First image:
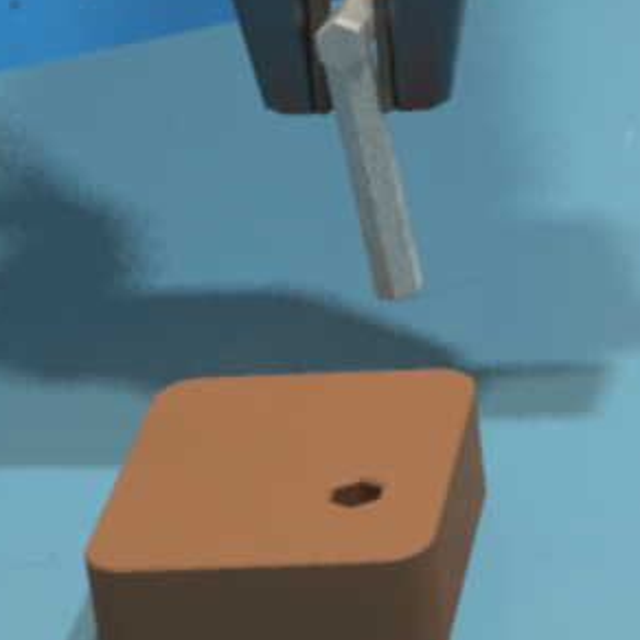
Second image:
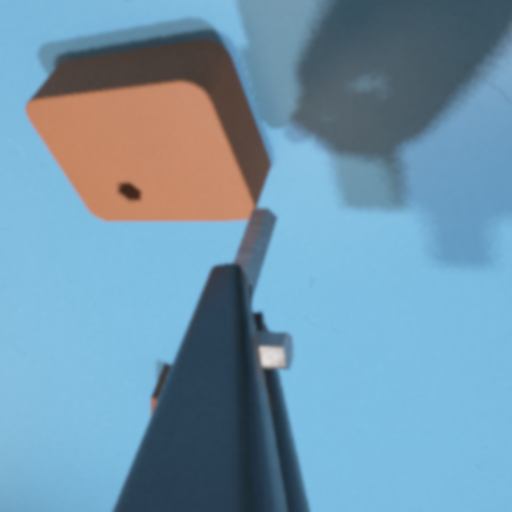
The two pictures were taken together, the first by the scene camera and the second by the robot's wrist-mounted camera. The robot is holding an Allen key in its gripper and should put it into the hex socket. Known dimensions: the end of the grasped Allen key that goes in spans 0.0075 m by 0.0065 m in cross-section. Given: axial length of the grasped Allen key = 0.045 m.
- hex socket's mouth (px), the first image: (355, 491)
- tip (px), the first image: (400, 292)
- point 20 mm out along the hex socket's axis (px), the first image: (339, 365)
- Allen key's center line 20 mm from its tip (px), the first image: (373, 169)
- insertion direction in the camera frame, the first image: [0.04, 0.92, 0.40]
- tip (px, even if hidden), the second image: (263, 216)
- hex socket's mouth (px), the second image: (128, 192)
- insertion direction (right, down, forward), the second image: [0.31, -0.70, 0.64]
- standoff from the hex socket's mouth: 9.5 mm
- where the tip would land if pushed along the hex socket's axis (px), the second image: (272, 189)
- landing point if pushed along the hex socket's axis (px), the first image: (406, 348)
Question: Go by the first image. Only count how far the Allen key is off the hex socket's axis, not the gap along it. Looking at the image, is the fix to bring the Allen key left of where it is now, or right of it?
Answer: The fix is to bring it left.
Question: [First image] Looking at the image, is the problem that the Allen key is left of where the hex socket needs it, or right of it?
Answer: It's right of it.
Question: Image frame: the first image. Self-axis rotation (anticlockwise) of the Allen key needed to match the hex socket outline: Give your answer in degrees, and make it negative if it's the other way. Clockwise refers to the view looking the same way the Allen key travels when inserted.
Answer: 2.0
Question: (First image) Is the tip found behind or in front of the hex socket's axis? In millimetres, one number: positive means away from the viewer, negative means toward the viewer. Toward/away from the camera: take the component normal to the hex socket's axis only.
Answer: 43.4
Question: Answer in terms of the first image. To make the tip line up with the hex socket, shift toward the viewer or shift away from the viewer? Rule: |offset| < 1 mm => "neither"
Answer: toward
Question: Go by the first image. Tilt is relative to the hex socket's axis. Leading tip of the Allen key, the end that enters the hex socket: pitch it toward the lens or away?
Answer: Away
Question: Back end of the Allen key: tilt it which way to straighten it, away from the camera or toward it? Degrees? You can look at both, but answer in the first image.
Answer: Toward the camera, 4.9°
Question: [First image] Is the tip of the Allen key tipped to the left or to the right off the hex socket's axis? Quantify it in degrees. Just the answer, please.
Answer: 5.3 deg right
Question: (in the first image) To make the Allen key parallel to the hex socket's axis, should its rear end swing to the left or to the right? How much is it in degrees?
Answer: 5.3 deg right
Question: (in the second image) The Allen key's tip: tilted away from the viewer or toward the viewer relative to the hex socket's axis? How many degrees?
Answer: 7.2 deg away
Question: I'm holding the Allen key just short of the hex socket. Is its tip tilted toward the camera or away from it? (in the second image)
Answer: Away from the camera.
